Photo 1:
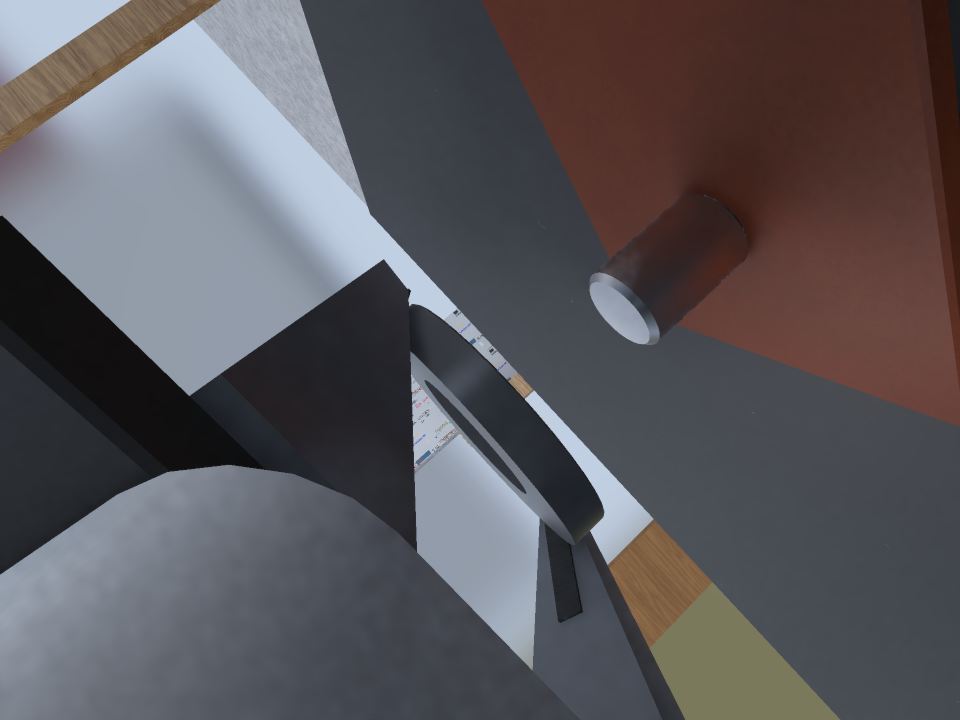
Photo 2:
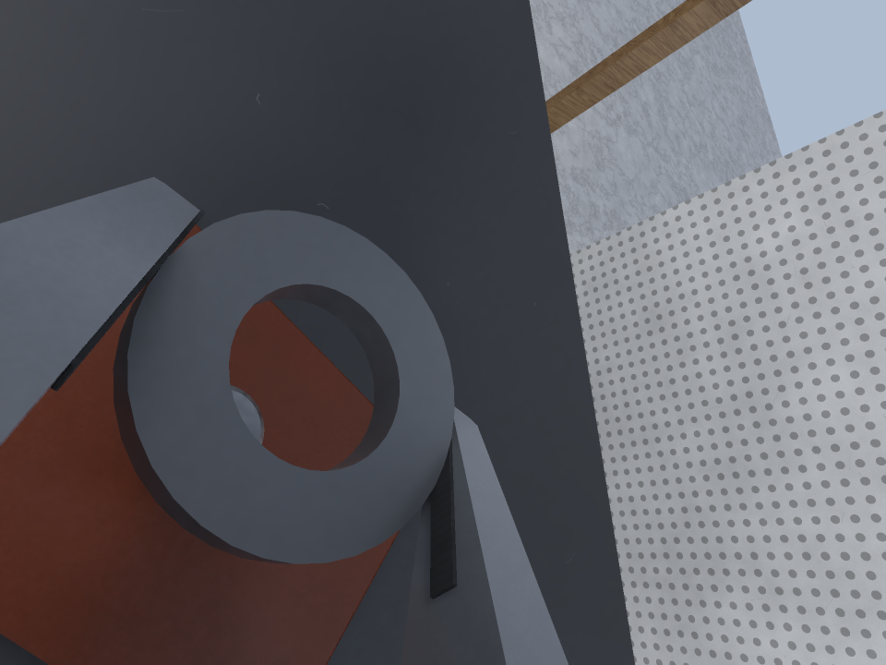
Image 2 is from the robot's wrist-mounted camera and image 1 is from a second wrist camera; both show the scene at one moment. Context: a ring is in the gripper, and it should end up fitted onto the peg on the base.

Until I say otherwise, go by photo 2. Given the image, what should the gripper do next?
It's lined up and straight, so guide it straight on.
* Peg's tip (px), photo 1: [618, 313]
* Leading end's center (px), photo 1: [503, 410]
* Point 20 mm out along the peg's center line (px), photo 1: [535, 389]
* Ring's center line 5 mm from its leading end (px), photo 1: [481, 430]
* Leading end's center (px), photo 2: [300, 384]
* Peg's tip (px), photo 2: [222, 427]
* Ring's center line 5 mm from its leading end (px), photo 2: [317, 376]
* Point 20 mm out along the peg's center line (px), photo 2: [273, 407]
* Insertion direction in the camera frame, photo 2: [-0.65, 0.27, 0.71]
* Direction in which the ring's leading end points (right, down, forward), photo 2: [-0.65, 0.27, 0.71]
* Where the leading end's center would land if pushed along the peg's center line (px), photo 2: [229, 415]
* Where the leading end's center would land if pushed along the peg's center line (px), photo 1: [611, 312]
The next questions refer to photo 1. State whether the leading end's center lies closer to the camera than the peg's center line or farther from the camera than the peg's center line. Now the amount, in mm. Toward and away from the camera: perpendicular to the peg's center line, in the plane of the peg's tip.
Farther, 2.3 mm
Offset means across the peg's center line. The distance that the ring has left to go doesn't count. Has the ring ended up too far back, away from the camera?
Yes
